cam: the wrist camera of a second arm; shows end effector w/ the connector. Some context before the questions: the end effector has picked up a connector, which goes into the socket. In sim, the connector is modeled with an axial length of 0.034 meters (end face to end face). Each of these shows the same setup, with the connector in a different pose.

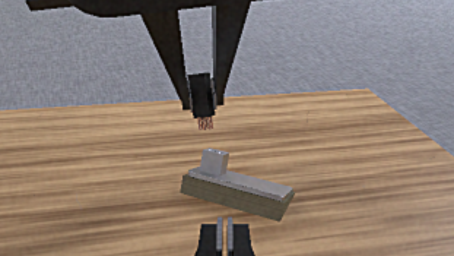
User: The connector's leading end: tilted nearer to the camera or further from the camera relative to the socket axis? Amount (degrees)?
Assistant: nearer, 1 degree
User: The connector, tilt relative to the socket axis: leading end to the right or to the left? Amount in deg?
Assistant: right, 17 degrees
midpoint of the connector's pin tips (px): (206, 129)
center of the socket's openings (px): (216, 151)

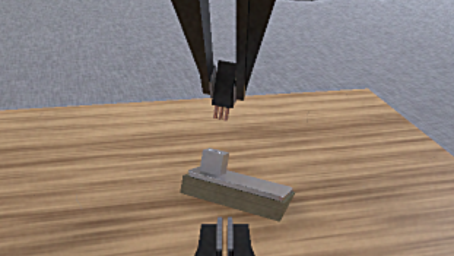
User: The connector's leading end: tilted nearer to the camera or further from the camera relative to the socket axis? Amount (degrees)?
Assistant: 0 degrees
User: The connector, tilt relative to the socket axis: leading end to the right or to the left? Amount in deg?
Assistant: 0 degrees
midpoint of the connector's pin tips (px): (220, 119)
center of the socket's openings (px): (216, 151)

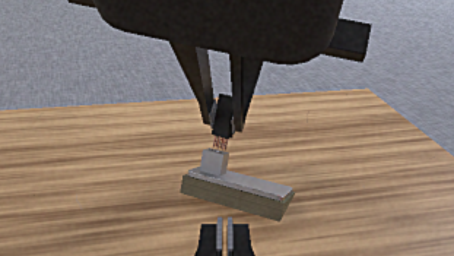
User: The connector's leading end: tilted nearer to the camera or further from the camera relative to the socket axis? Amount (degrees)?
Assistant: further, 1 degree
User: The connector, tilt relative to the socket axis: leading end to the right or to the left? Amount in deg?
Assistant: left, 2 degrees
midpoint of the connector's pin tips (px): (219, 148)
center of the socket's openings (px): (216, 151)

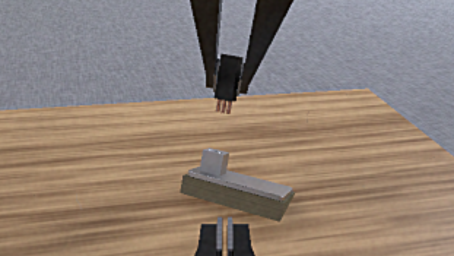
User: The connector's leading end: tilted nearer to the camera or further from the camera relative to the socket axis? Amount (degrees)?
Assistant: 0 degrees
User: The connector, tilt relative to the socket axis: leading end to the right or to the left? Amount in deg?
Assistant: 0 degrees
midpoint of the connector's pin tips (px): (222, 113)
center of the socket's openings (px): (216, 151)
